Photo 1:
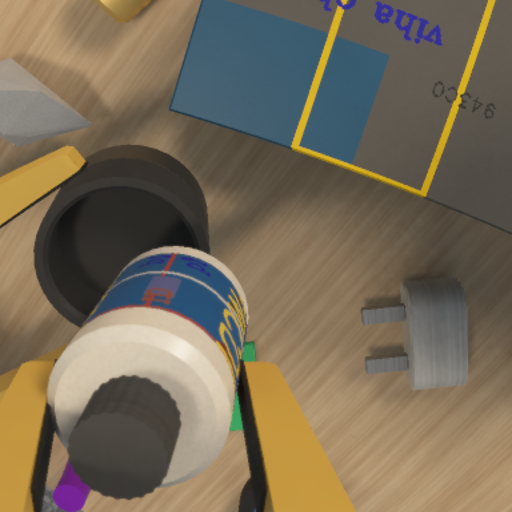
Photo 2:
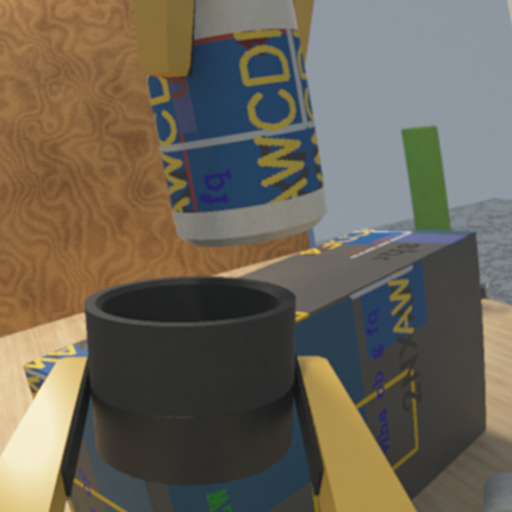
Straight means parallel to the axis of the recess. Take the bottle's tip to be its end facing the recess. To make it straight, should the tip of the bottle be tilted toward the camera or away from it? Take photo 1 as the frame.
The tip should be tilted 5° toward the camera.
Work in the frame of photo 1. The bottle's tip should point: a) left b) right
a
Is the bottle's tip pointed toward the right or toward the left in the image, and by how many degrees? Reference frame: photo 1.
Toward the right, 8°
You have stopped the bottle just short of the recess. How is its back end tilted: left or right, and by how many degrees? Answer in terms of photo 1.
Left, 8°
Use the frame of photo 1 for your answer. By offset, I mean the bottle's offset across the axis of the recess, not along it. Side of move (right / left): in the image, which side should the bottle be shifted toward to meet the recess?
Left
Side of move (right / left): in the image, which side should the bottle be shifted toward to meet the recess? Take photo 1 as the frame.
Left
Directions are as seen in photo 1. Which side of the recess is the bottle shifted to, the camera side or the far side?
The far side, 5 mm.
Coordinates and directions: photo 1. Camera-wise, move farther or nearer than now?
Nearer
